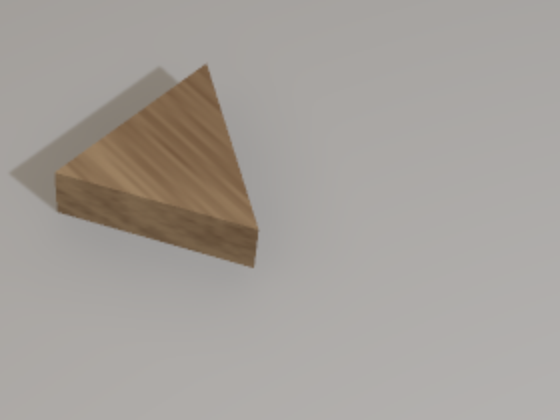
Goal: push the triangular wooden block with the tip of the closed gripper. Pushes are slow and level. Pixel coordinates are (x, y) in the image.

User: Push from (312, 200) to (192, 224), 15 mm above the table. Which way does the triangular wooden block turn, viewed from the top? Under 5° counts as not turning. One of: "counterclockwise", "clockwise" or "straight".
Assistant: clockwise
